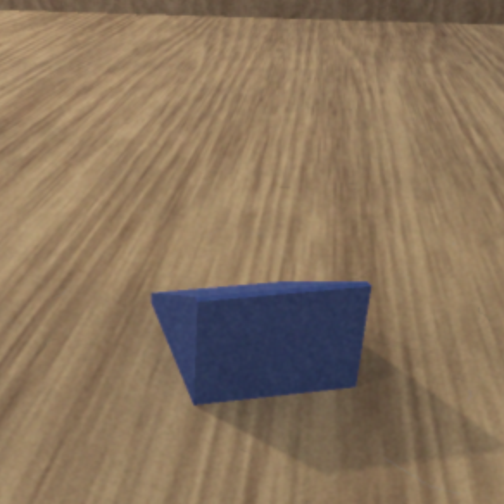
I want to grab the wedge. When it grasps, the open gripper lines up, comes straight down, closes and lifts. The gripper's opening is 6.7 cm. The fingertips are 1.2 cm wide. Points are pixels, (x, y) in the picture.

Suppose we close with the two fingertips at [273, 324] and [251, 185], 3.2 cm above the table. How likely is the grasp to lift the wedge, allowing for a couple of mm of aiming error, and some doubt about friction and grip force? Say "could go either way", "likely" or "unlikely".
unlikely
